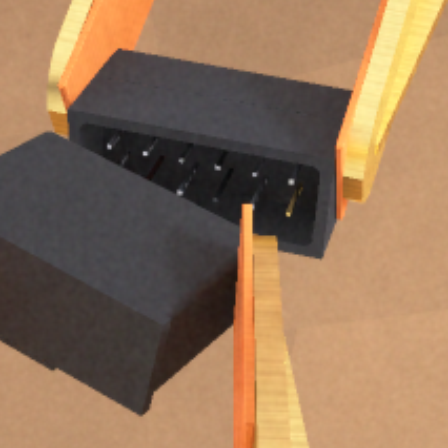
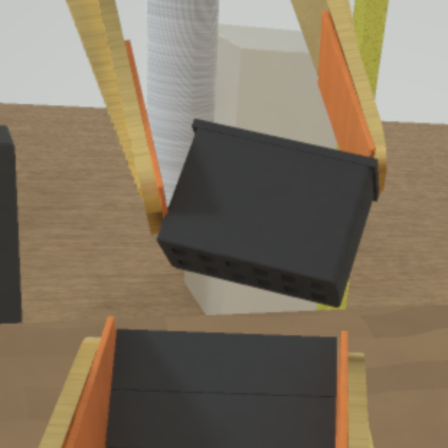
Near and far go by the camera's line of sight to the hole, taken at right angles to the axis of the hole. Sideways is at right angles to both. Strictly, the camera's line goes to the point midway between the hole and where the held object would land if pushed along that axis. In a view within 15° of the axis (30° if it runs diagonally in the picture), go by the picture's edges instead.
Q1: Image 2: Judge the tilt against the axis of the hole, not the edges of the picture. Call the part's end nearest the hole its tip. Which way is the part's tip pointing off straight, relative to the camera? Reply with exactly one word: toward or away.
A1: away
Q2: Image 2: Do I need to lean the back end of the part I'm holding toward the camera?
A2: No.
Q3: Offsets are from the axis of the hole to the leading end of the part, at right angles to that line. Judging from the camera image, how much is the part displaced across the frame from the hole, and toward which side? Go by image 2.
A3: 3.3 mm toward the right
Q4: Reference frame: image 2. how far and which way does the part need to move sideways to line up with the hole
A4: 3.3 mm left
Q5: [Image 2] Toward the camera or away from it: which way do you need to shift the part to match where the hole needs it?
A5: Away
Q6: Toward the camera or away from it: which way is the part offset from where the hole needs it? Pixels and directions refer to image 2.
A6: Toward
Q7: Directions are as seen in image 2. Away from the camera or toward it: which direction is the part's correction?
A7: Away from the camera.
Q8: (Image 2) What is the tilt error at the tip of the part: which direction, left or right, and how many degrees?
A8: Left, 14.9°
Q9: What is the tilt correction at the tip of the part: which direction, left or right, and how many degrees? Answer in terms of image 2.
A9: Right, 14.9°
